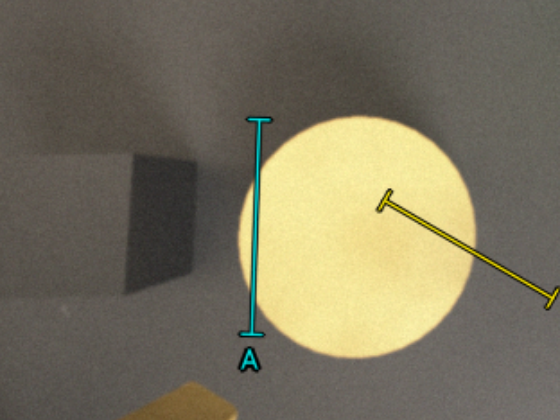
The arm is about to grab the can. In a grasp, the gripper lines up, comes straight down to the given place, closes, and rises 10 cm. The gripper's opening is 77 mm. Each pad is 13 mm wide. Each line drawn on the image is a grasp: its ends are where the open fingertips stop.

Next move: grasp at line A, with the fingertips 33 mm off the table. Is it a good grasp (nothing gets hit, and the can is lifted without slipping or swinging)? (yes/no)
no
